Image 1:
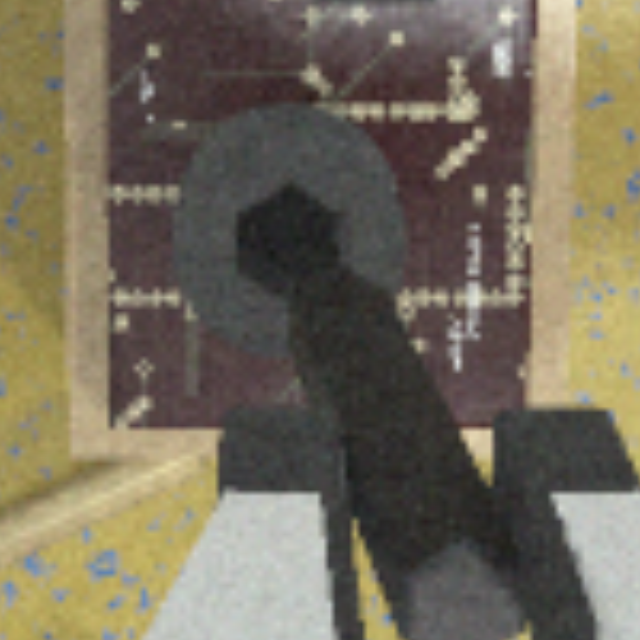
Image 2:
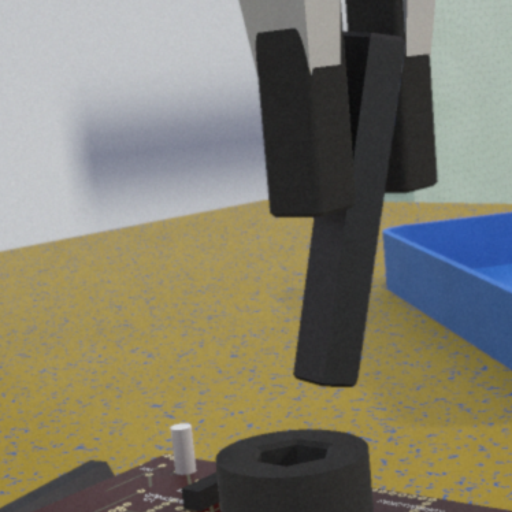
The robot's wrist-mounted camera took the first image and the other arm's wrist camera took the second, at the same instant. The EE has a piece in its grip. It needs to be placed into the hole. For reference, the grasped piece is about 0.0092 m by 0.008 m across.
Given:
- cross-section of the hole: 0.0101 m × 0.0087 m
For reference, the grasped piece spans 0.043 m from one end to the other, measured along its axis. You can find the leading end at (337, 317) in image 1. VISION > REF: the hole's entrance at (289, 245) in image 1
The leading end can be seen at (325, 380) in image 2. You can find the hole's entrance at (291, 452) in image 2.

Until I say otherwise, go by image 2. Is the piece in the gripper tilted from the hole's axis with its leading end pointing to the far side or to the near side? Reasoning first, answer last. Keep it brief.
If it were straight, the piece would be seen about 76° from end-on
It's seen about 78° from end-on
Its tail end leans 78 - 76 = 2° to the far side, so its leading end points to the near side
=> near side
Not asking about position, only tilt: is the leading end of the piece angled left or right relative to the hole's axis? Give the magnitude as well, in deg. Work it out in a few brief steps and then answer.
Leading end at (325, 380)
30 mm back along its center line: (358, 142)
If it were straight, that would be at (304, 142)
The difference has a component of 53.7 px right
At about 8.29 px/mm, that's 53.7 / 8.29 = 6.5 mm
Its tail end leans asin(6.5 / 30) = 13° that way, so its leading end points left
=> left, 13 deg
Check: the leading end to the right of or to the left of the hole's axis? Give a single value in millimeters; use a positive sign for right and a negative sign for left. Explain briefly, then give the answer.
Leading end at (325, 380), hole at (291, 452)
Gap along the axis ≈ 8.9 mm
Pushed straight in, it lands at (331, 447)
Its miss has a component of 40.1 px right
Scale that way ≈ 7.85 px/mm
Offset = 40.1 / 7.85 = 5.1 mm
=> +5.1
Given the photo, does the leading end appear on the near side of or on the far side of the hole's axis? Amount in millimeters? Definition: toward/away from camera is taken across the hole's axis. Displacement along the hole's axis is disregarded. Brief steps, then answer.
Image 2: leading end at (325, 380), hole at (291, 452)
Image 1: leading end at (337, 317), hole at (289, 245)
Let g be the gap along the axis, d the offset away from image 2's camera, and s the offset to the right in image 2
s ≈ 5.1 mm
In image 2 it looks 8.6 mm out along the axis: 0.95 g + 0.3 d - 0.01 s = 8.6
In image 1 it looks 3.5 mm across the axis (right is positive): 0.83 d + 0.55 s = 3.5
Solving: g = 8.8 mm, d = 0.8 mm
=> far side, 0.8 mm
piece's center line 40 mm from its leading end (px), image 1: (455, 584)
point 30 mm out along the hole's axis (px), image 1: (295, 350)
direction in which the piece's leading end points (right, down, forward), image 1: [-0.15, -0.31, 0.94]
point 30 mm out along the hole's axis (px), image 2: (269, 219)
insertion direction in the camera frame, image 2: [0.11, 0.97, 0.20]
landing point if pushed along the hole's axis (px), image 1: (333, 288)
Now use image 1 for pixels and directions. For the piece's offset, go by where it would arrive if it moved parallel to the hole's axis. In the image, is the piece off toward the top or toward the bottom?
Bottom
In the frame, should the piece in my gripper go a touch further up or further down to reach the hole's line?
up
